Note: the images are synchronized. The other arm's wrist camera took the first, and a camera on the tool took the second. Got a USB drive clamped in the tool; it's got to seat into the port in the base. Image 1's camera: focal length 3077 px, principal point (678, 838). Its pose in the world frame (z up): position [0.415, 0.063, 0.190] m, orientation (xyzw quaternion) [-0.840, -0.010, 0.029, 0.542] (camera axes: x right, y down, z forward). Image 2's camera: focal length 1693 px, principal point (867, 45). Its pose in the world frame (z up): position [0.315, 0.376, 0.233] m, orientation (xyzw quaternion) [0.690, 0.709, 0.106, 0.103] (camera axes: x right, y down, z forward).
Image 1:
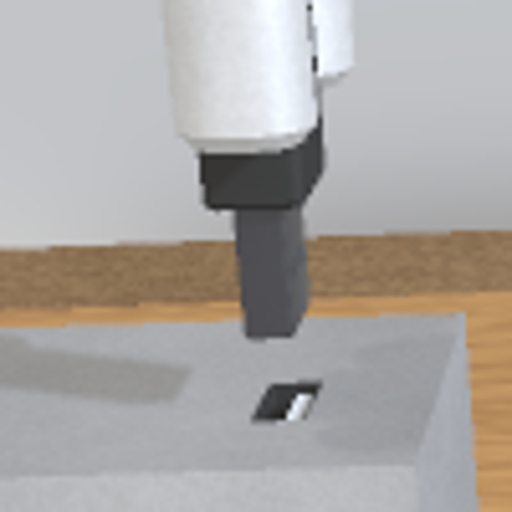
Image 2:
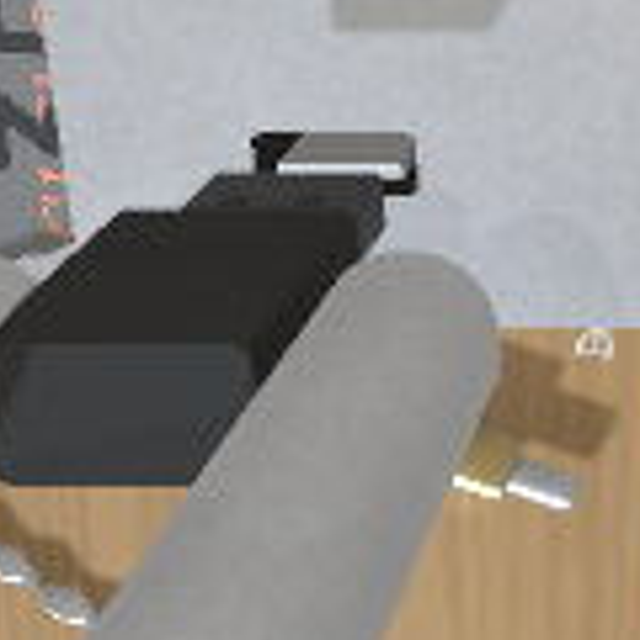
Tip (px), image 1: (278, 322)
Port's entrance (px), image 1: (287, 401)
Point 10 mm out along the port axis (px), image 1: (277, 295)
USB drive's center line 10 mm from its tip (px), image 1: (268, 213)
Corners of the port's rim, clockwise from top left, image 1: (269, 383), (322, 381), (305, 420), (250, 421)
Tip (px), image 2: (301, 199)
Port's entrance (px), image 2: (335, 164)
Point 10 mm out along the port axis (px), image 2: (293, 214)
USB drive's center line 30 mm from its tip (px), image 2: (129, 403)
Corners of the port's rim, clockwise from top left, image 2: (250, 133), (414, 133), (419, 194), (257, 194)
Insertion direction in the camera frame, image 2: [0.00, -0.29, 0.96]
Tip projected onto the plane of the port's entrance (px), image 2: (333, 163)
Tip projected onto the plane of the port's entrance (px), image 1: (286, 402)
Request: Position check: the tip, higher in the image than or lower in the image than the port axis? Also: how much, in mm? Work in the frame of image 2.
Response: 0 mm
